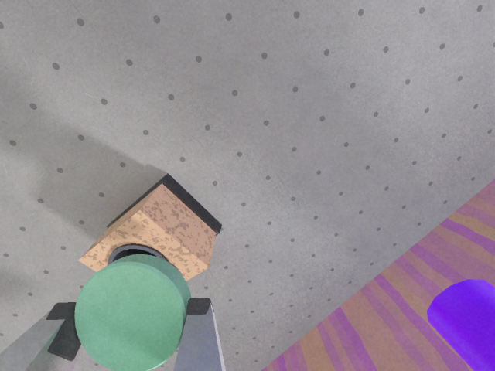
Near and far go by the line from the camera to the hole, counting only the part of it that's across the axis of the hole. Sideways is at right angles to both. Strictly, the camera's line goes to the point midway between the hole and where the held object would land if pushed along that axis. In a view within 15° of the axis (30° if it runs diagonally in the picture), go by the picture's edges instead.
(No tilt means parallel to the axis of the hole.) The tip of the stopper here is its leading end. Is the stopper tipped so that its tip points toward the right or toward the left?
Its tip points toward the right.

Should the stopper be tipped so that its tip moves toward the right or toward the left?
Its tip should move toward the left.

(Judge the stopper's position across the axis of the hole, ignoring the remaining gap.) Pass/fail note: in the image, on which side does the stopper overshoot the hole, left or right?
Right

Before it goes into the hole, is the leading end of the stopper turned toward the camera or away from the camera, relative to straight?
away

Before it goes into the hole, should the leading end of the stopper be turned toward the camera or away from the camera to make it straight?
toward

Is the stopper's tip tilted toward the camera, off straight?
No.

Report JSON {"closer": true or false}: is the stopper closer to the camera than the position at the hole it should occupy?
{"closer": true}

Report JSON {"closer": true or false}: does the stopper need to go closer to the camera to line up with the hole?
{"closer": false}
